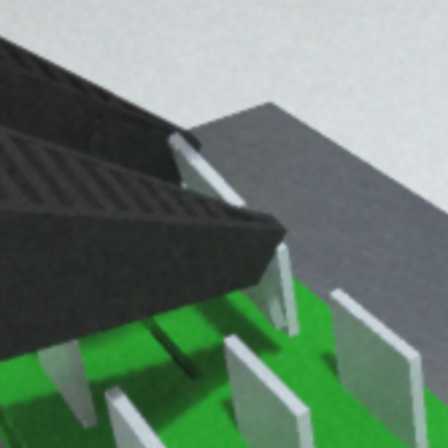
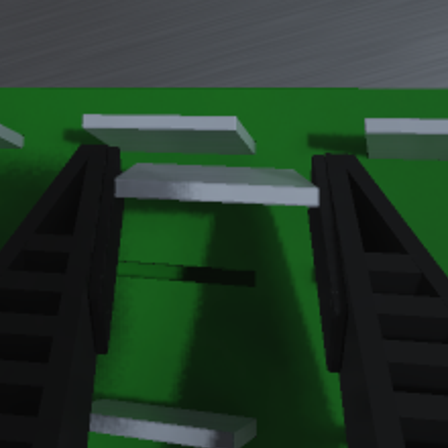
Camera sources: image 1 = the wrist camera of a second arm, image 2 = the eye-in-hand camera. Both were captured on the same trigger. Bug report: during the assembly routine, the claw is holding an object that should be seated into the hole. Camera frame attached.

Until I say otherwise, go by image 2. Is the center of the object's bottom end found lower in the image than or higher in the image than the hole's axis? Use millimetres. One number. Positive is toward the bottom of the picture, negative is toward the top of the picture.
-13.7
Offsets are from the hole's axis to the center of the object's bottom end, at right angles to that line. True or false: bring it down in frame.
True
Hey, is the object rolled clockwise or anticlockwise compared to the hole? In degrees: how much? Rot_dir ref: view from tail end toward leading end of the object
0°
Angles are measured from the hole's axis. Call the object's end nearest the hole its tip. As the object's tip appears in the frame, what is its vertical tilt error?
Tip tilted up
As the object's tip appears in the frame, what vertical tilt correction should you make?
Tip tilted down
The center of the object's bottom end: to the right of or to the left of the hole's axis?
right
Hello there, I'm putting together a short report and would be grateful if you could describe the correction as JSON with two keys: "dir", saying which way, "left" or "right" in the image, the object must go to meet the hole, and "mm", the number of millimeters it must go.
{"dir": "left", "mm": 8.5}
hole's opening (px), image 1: (170, 347)
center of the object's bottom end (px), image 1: (248, 290)
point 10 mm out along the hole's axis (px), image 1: (161, 303)
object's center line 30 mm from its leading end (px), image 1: (207, 177)
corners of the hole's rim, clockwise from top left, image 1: (139, 320), (150, 316), (204, 375), (192, 380)
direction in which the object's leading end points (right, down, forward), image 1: [0.13, 0.74, 0.66]
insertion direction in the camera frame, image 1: [0.06, 0.90, 0.44]
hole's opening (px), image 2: (179, 273)
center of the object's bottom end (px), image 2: (214, 172)
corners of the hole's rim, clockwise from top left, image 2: (108, 259), (255, 270), (256, 287), (107, 275)
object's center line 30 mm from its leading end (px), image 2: (214, 191)
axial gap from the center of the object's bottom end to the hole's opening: 10.1 mm
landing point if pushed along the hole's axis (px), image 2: (225, 182)
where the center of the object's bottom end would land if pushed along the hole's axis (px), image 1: (255, 335)
